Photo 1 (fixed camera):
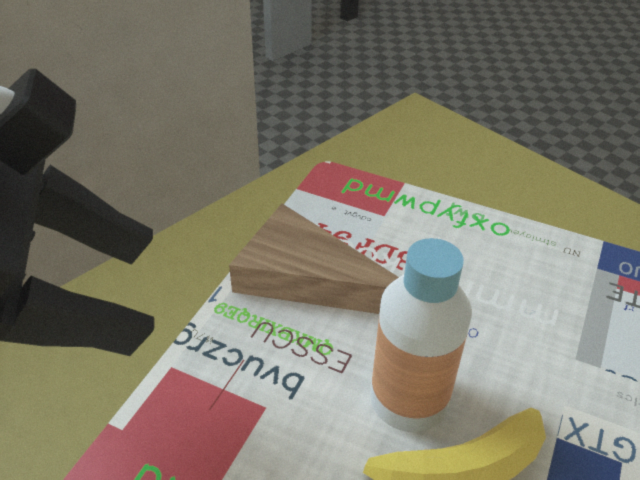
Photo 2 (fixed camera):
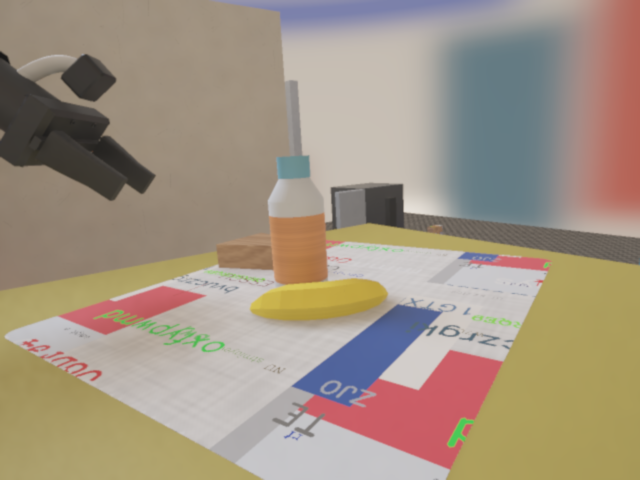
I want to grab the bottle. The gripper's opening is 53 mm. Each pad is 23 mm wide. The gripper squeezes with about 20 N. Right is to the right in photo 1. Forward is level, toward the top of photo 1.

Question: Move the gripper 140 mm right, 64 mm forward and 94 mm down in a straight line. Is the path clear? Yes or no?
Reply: No
